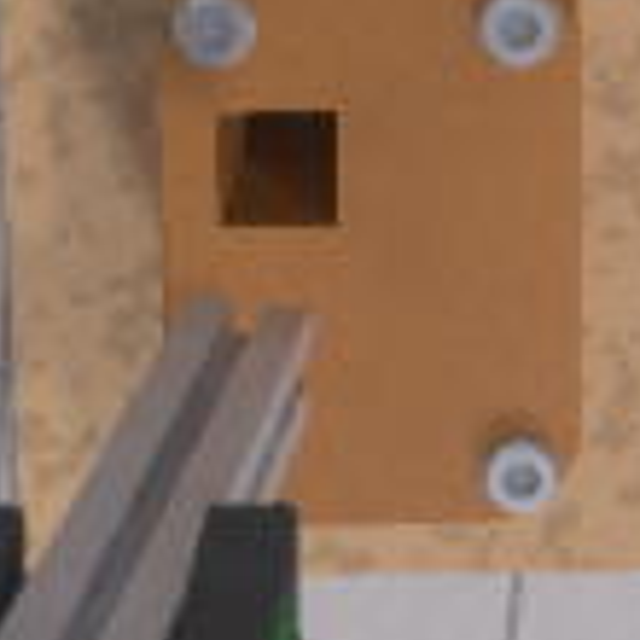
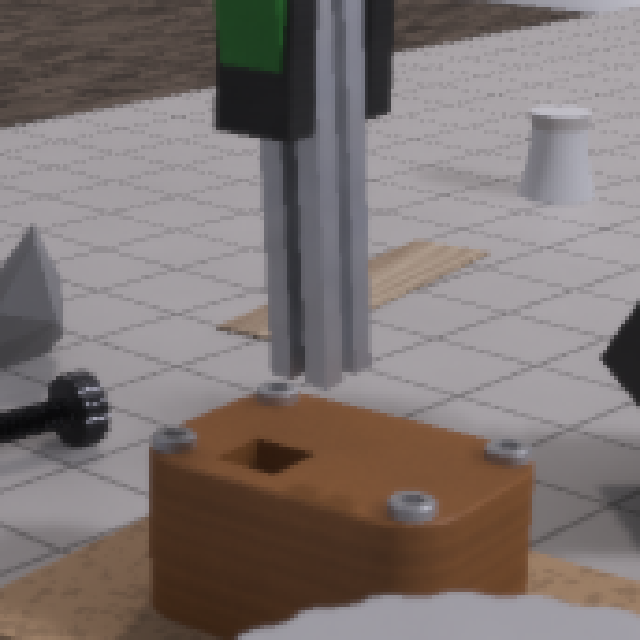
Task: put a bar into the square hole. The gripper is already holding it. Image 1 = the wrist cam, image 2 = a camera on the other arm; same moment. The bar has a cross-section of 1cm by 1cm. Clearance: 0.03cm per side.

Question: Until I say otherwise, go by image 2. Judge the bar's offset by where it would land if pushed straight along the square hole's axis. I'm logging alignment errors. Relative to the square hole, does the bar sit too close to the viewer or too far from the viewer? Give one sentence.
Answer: It sits too close to the viewer.

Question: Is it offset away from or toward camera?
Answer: Toward

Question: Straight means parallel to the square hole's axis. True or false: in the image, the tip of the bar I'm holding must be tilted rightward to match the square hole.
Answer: False

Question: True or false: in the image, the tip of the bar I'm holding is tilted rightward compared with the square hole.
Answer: True

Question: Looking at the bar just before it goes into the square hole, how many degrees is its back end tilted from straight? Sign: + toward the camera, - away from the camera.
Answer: +4°

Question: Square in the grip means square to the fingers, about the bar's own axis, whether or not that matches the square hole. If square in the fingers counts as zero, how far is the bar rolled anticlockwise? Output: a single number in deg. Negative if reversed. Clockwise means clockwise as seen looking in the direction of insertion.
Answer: -4

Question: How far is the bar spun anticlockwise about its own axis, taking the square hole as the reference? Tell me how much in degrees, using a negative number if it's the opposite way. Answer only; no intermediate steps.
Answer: -4
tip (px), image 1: (247, 358)
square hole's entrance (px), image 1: (277, 169)
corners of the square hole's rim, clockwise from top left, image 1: (214, 112), (336, 111), (338, 226), (217, 227)
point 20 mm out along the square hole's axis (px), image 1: (250, 261)
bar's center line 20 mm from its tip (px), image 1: (190, 477)
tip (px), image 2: (321, 370)
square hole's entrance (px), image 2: (265, 456)
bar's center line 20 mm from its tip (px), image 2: (316, 235)
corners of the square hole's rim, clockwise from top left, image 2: (214, 458), (257, 438), (315, 453), (273, 475)
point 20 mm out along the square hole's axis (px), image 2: (266, 325)
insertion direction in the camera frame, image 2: [0.01, 0.95, 0.33]
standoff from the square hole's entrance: 1.57 cm
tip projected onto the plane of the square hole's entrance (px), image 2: (318, 474)
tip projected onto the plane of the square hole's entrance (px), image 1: (268, 280)
